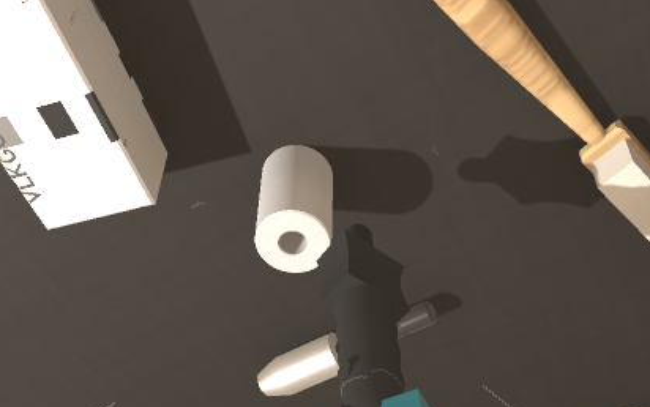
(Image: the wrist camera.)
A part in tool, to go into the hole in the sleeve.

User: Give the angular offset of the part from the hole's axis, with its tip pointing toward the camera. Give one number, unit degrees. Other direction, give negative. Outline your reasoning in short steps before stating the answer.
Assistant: If it were straight, the part would be seen about 37° from end-on
It's seen about 36° from end-on
Its rear end leans 37 - 36 = 1° toward the camera, so its tip points away from the camera
So: -1

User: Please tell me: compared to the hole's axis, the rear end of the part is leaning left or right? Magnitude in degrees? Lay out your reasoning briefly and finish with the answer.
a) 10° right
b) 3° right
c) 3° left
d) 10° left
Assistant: Tip at x=357, y=235
30 mm back along its center line: x=366, y=330
If it were straight, that would be at x=358, y=333
The difference has a component of 7.7 px right
At about 5.18 px/mm, that's 7.7 / 5.18 = 1.5 mm
Its rear end leans asin(1.5 / 30) = 3° that way, so its tip points left
So: b

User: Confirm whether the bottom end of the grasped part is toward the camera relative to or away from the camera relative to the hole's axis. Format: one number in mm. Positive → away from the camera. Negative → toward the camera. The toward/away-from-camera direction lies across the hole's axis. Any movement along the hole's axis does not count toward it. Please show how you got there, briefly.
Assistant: Tip at x=357, y=235, hole at x=293, y=243
Gap along the axis ≈ 1.8 mm
Pushed straight in, it lands at x=357, y=230
Its miss has a component of 16.7 px toward the camera
Scale that way ≈ 3.79 px/mm
Offset = 16.7 / 3.79 = 4.4 mm
So: -4.4

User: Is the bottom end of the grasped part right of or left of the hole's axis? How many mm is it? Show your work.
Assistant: Tip at x=357, y=235, hole at x=293, y=243
Gap along the axis ≈ 1.8 mm
Pushed straight in, it lands at x=357, y=230
Its miss has a component of 64.1 px right
Scale that way ≈ 4.59 px/mm
Offset = 64.1 / 4.59 = 14.0 mm
So: 14.0 mm right

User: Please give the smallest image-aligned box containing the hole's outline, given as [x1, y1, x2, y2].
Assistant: [279, 231, 307, 255]

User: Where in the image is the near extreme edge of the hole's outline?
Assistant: x=293, y=231

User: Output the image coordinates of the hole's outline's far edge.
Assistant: x=293, y=255

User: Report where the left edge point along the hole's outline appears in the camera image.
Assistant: x=279, y=243

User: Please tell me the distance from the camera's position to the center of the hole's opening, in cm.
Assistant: 18.4 cm

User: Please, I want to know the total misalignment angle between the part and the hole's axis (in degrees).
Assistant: 3
